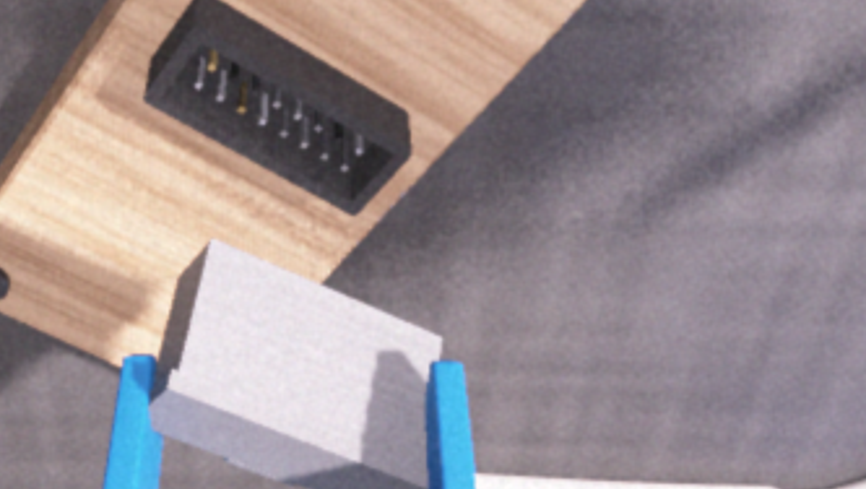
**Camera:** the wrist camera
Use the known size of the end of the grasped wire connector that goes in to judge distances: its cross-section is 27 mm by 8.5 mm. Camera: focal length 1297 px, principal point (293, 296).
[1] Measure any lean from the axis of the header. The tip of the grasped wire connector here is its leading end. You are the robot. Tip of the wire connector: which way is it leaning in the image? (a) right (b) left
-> a
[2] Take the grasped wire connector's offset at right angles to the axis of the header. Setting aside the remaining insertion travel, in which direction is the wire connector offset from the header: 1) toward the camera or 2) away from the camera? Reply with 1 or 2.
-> 2
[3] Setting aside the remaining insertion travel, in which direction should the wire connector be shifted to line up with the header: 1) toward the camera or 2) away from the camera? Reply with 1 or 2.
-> 1
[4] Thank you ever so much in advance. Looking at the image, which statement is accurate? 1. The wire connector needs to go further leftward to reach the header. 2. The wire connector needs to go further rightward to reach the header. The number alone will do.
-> 1
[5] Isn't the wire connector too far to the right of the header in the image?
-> Yes
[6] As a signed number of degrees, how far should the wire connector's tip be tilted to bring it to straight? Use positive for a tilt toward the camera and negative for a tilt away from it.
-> -14°
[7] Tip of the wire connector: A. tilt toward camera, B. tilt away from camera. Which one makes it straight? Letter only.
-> B
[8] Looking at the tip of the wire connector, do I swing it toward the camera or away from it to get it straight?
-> Away
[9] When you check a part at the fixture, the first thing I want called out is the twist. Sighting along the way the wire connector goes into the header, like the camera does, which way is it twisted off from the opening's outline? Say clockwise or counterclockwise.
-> counterclockwise
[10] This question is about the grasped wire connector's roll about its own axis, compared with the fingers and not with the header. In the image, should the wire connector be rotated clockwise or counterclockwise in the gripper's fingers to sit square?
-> counterclockwise
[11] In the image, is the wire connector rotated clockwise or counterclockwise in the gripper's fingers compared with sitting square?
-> clockwise
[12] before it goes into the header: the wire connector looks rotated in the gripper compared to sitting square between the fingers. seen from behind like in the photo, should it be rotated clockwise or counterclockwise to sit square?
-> counterclockwise
